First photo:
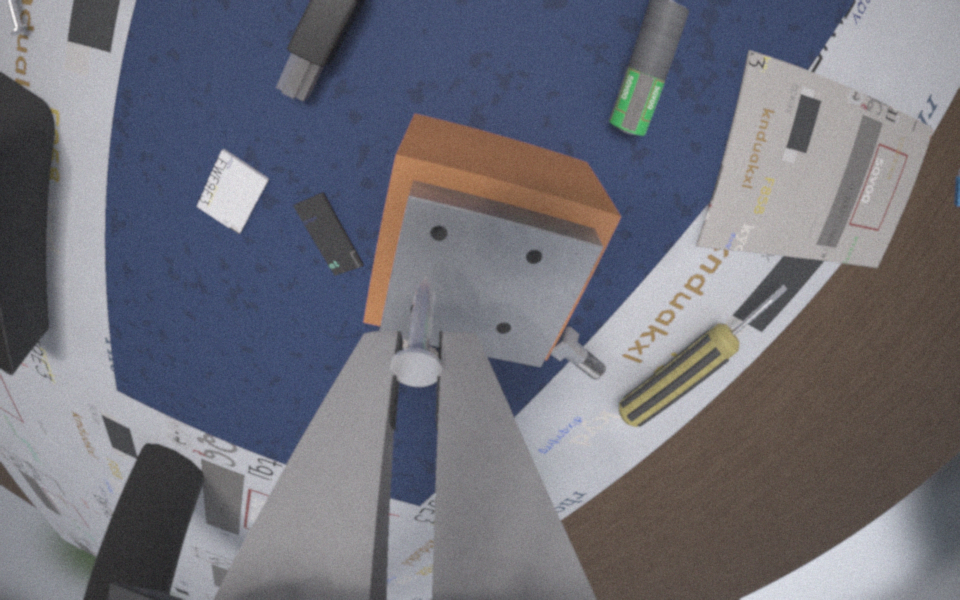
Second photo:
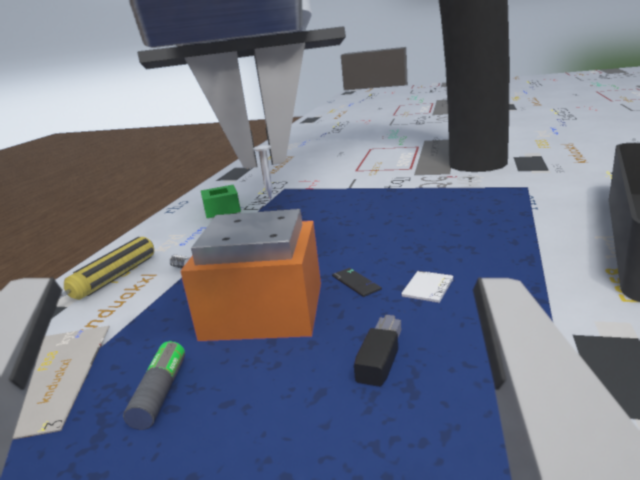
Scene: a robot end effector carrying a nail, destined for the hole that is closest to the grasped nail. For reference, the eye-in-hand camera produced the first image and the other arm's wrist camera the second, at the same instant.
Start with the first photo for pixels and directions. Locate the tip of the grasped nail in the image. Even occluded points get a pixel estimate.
(427, 276)
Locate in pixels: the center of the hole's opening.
(438, 233)
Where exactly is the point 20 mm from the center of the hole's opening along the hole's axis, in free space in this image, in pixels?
(433, 275)
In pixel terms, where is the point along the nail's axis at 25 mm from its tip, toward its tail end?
(417, 355)
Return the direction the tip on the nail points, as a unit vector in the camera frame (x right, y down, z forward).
[0.00, -0.63, 0.78]
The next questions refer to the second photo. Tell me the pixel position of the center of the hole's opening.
(273, 235)
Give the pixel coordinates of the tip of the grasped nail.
(270, 199)
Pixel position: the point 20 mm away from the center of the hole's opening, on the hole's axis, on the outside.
(268, 202)
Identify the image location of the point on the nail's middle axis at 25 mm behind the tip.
(263, 154)
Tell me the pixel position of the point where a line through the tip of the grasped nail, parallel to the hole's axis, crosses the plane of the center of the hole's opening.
(276, 235)
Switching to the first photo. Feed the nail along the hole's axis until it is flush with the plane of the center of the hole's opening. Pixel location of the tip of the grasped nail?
(433, 231)
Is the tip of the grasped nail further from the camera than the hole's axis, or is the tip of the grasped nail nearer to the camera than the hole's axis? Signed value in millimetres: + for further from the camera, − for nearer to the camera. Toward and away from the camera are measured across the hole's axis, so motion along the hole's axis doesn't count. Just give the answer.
0
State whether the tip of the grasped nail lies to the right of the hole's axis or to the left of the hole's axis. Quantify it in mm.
Left, 2 mm
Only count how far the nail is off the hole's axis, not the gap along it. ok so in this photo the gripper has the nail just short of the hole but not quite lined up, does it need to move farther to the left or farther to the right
farther to the right
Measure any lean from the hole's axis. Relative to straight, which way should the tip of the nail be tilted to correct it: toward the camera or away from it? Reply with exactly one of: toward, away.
away
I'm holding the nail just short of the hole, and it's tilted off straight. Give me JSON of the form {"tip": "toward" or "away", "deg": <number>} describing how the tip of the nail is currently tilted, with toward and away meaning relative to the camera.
{"tip": "toward", "deg": 2}
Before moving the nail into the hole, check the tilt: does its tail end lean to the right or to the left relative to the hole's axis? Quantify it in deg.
0 degrees
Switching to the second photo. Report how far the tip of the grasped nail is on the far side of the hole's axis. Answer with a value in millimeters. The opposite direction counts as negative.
0
